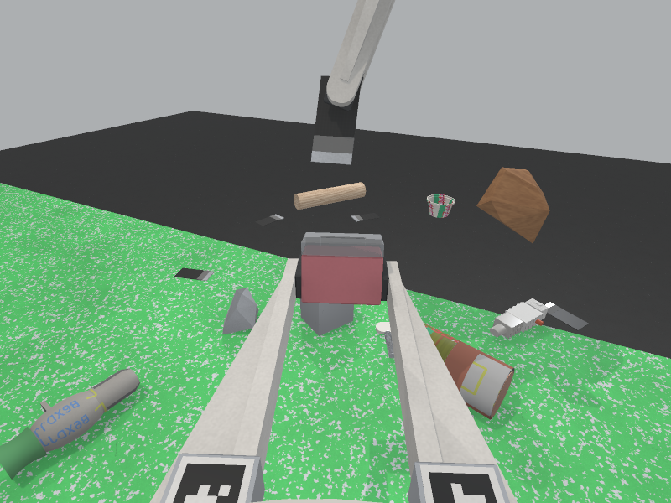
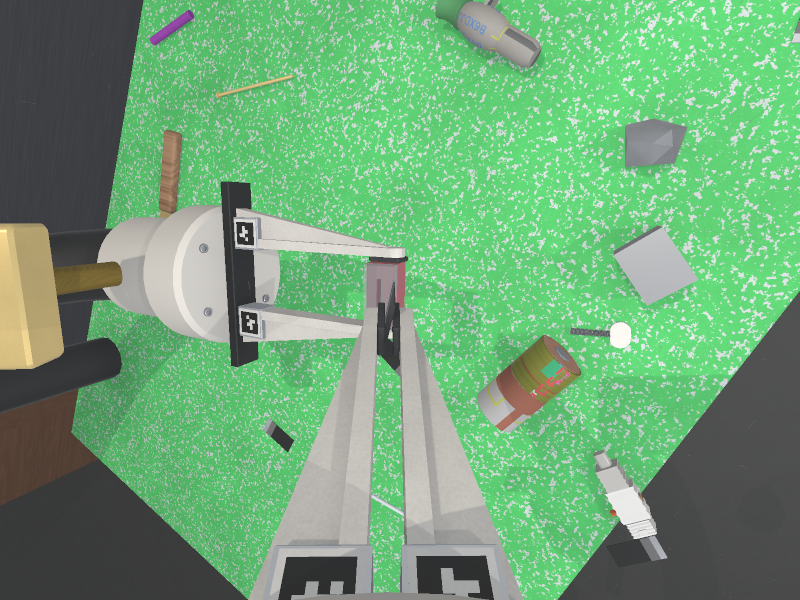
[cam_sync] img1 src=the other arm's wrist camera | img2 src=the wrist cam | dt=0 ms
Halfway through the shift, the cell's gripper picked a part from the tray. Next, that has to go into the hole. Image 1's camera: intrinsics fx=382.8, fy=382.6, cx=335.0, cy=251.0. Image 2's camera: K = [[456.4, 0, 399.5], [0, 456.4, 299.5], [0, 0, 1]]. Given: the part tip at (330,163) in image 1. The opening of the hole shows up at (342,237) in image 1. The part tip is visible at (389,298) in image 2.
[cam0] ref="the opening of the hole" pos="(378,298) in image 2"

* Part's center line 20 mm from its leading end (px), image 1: (337,110)
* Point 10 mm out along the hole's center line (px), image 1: (343,211)
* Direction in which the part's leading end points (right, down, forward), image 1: [-0.12, 0.99, 0.05]
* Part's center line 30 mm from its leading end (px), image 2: (389,326)
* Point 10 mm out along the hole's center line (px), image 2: (372,302)
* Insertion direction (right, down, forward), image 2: [0.22, -0.19, 0.96]
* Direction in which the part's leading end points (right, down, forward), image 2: [-0.02, -0.29, 0.96]
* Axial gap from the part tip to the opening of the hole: 26.2 mm
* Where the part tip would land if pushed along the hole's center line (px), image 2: (403,287)
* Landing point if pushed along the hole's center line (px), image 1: (329,230)
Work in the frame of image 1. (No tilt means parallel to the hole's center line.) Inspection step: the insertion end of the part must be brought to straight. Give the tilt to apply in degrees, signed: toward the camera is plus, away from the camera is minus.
-13.6°
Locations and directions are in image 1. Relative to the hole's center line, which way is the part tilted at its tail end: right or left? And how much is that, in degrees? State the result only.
Right, 5.6 degrees
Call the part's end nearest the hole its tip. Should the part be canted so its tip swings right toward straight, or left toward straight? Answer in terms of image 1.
Right
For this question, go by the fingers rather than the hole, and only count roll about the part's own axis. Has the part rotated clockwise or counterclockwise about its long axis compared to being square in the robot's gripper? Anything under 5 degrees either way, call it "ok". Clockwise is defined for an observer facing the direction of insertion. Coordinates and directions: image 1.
Clockwise
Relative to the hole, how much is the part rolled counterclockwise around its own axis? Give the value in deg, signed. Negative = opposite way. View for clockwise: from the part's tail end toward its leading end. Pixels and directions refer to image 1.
-11.8
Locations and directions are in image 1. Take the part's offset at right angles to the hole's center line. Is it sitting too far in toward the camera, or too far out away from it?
Too far out away from it
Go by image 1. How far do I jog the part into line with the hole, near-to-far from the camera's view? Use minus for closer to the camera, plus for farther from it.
-11.6 mm
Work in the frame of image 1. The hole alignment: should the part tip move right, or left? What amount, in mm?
Right, 5.2 mm
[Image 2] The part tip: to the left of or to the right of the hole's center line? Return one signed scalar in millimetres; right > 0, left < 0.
11.6
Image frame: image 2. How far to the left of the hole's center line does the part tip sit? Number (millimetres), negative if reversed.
-11.6
